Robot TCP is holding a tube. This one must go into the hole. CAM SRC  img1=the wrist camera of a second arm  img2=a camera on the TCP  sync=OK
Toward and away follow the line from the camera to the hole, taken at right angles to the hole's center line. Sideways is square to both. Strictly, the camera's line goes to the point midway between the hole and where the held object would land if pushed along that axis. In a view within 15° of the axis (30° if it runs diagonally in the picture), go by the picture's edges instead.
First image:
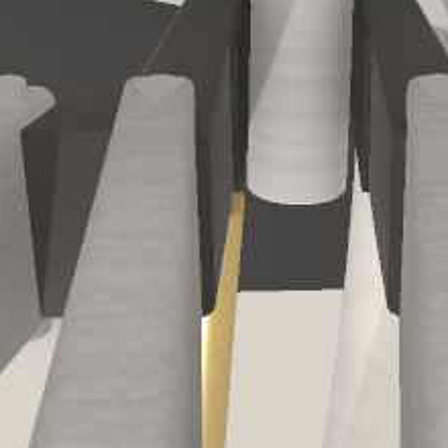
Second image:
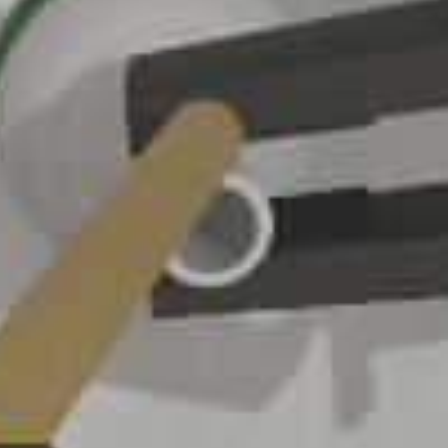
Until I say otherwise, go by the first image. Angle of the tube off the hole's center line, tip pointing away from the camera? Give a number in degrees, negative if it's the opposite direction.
-21
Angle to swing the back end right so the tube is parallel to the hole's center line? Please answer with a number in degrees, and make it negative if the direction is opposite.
+3
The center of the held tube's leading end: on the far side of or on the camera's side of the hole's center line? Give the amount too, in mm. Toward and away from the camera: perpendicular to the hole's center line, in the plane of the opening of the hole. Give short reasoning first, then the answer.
The first image: tip at (213, 200), hole at (296, 187)
The second image: tip at (204, 138), hole at (213, 230)
Let g be the gap along the axis, d the offset away from the first image's camera, and s the offset to the right in the first image
s ≈ -12.9 mm
In the first image it looks 2.3 mm out along the axis: 0.94 g - 0.34 d - 0.02 s = 2.3
In the second image it looks 4.6 mm across the axis (right is positive): -0.91 d - 0.42 s = 4.6
Solving: g = 2.5 mm, d = 0.9 mm
Answer: 0.9 mm to the far side
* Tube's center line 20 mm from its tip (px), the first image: (208, 292)
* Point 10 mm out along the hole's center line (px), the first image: (294, 248)
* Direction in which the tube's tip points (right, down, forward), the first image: [0.10, -0.87, -0.48]
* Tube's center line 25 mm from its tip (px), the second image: (162, 194)
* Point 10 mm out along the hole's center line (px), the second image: (227, 255)
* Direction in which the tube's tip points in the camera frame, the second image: [0.34, -0.43, 0.83]
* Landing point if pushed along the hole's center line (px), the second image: (200, 133)
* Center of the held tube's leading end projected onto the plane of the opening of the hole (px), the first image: (213, 184)
